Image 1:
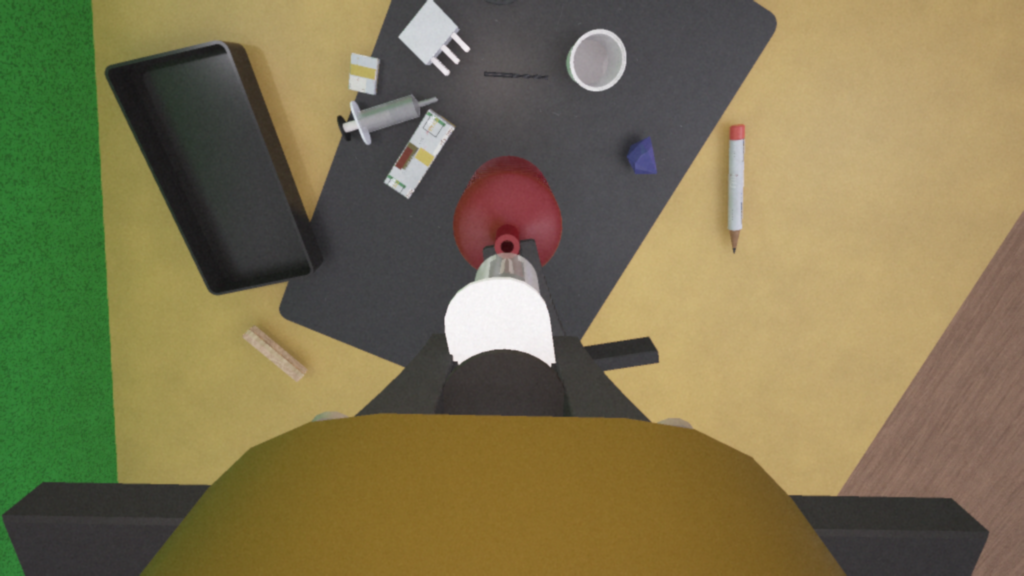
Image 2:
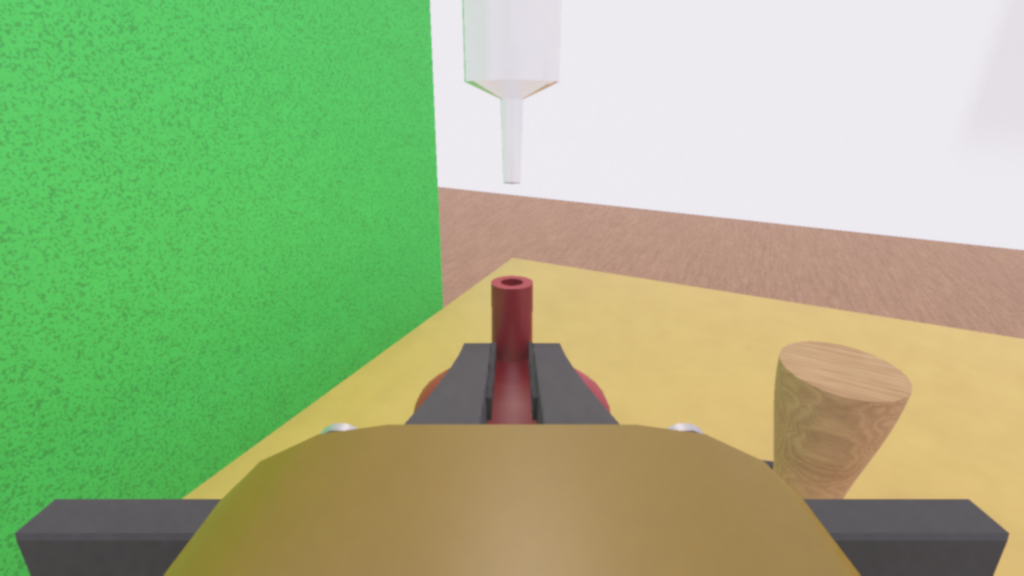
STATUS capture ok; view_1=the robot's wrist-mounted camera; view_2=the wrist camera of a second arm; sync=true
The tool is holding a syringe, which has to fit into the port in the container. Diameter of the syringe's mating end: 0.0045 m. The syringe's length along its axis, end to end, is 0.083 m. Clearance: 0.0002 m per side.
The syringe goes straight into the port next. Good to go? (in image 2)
Yes. It's lined up and straight, so push it straight in.
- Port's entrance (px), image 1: (507, 246)
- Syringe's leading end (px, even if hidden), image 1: (506, 263)
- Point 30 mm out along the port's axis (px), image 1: (506, 272)
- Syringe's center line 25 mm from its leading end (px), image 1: (506, 290)
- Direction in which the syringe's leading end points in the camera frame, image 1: [0.00, -0.34, 0.94]
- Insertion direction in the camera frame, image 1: [0.00, -0.34, 0.94]
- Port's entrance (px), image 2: (512, 282)
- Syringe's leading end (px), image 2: (512, 183)
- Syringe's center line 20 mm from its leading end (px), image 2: (511, 75)
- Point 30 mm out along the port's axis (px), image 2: (511, 136)
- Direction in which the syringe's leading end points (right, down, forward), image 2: [0.00, 0.94, 0.33]
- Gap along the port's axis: 21 mm
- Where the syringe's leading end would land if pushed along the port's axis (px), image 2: (512, 282)
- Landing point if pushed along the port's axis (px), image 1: (507, 246)
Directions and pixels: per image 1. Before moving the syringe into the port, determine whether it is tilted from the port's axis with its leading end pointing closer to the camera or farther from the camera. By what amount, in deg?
0°
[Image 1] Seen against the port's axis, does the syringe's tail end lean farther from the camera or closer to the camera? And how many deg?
0°
